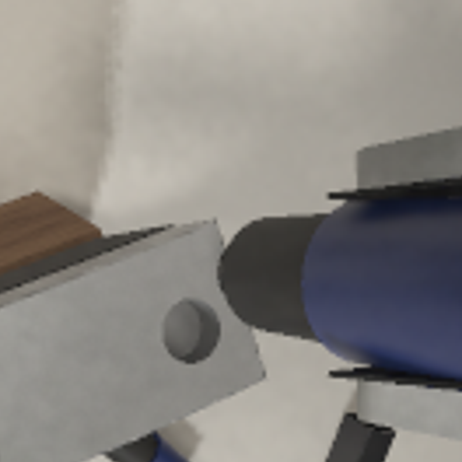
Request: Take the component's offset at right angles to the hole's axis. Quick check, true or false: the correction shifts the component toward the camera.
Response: False
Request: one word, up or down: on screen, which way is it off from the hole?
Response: up
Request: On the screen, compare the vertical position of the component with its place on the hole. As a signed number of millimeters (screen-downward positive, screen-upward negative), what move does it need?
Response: +10.8 mm
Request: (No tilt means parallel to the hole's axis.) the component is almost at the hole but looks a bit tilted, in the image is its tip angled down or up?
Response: its tip is angled up.
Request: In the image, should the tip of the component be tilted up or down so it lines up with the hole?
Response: down
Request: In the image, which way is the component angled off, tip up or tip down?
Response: Tip up
